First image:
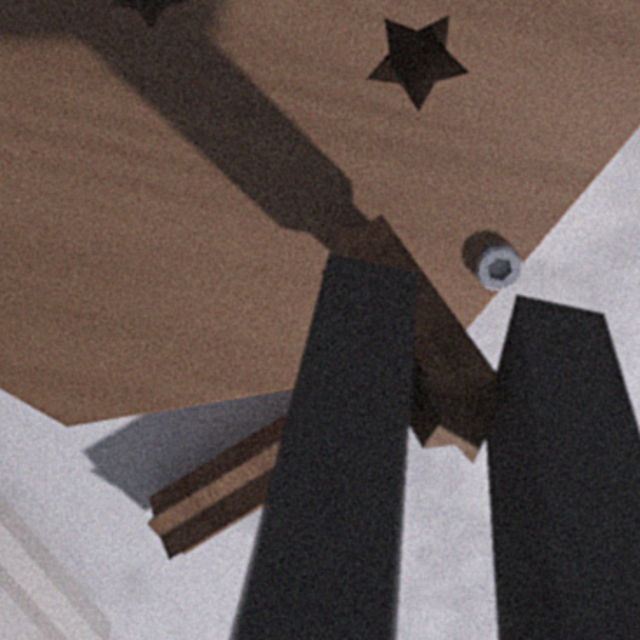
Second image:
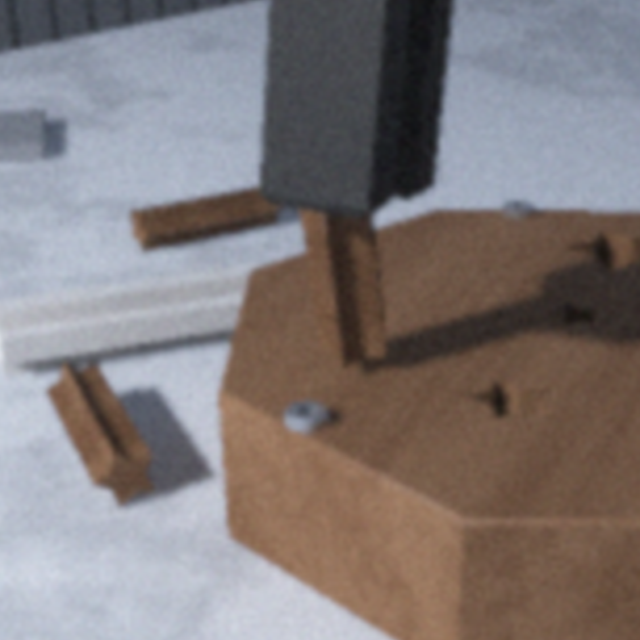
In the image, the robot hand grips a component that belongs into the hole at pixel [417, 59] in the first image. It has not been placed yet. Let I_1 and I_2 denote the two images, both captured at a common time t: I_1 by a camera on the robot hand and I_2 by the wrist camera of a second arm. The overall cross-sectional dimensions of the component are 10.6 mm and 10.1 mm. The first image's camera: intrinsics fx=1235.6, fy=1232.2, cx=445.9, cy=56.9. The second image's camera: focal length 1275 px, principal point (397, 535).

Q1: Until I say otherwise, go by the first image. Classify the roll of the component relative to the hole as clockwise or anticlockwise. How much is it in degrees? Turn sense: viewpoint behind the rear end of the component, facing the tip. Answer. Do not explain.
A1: anticlockwise, 4°

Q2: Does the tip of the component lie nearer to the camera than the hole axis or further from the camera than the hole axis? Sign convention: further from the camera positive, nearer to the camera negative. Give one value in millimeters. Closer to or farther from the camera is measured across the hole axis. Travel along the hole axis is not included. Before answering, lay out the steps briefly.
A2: The first image: tip at (359, 250), hole at (417, 59)
The second image: tip at (356, 347), hole at (511, 398)
Let g be the gap along the axis, d the offset away from the first image's camera, and s the offset to the right in the first image
s ≈ -15.4 mm
In the first image it looks 17.4 mm out along the axis: 0.31 g + 0.94 d + 0.15 s = 17.4
In the second image it looks 6.4 mm out along the axis: 0.89 g - 0.15 d - 0.42 s = 6.4
Solving: g = 3.3 mm, d = 19.9 mm
Answer: +19.9

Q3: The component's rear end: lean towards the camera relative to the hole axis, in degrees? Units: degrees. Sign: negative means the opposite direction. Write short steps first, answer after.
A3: Tip at (359, 250)
30 mm back along its center line: (445, 382)
If it were straight, that would be at (392, 371)
The difference has a component of 33.4 px further from the camera
At about 8.35 px/mm, that's 33.4 / 8.35 = 4.0 mm
Its rear end leans asin(4.0 / 30) = 8° that way, so its tip points nearer to the camera
Answer: -8

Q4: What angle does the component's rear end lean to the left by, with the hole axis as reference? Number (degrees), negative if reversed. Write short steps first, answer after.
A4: Tip at (359, 250)
30 mm back along its center line: (445, 382)
If it were straight, that would be at (392, 371)
The difference has a component of 45.4 px to the right
At about 9.62 px/mm, that's 45.4 / 9.62 = 4.7 mm
Its rear end leans asin(4.7 / 30) = 9° that way, so its tip points to the left
Answer: -9

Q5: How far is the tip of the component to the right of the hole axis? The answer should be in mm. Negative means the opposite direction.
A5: -15.4

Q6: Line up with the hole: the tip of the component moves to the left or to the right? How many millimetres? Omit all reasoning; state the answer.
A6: right, 15.4 mm
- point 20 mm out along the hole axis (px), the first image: (446, 109)
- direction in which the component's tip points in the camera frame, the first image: [-0.36, -0.33, 0.87]
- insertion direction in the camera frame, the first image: [-0.18, -0.27, 0.95]
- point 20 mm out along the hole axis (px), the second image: (520, 268)
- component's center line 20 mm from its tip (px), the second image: (341, 230)
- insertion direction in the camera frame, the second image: [-0.01, 0.84, 0.55]
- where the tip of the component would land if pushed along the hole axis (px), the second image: (356, 366)
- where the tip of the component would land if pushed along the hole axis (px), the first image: (357, 240)

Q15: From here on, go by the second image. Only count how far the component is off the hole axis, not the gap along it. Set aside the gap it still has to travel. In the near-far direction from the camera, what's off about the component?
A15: It's too far from the camera.
